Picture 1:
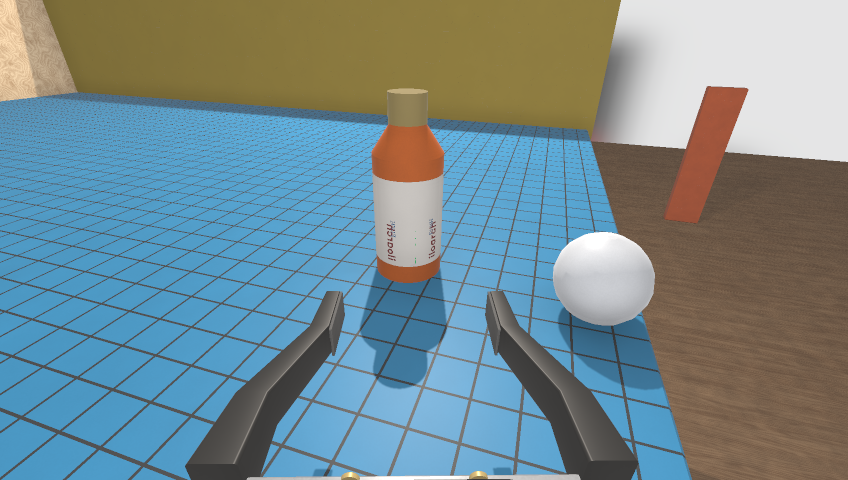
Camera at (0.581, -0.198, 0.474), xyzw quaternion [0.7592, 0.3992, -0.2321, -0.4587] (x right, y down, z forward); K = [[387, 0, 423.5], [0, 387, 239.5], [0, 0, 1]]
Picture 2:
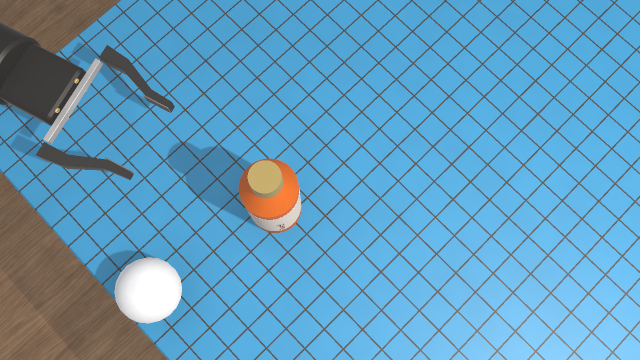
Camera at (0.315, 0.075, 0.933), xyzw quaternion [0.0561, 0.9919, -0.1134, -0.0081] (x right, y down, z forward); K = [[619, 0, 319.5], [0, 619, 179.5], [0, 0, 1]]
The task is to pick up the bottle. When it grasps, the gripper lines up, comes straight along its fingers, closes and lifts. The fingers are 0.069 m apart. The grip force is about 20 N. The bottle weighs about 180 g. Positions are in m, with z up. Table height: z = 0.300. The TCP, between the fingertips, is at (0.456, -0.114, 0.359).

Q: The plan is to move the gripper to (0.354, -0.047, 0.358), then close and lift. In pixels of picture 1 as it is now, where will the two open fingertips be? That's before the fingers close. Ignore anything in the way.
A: (368, 205) and (458, 205)

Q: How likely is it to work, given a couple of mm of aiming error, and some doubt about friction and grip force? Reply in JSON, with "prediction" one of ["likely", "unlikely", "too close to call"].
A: {"prediction": "too close to call"}
